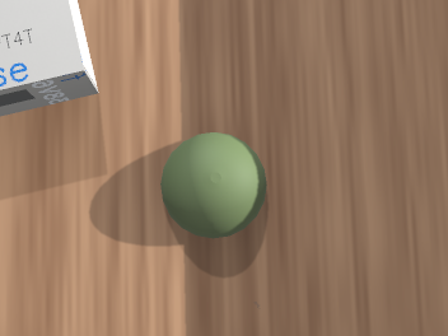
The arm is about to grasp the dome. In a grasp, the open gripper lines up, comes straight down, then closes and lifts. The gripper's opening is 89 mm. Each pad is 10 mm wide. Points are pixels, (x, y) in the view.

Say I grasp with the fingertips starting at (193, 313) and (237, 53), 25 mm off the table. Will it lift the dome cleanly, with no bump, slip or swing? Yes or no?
No
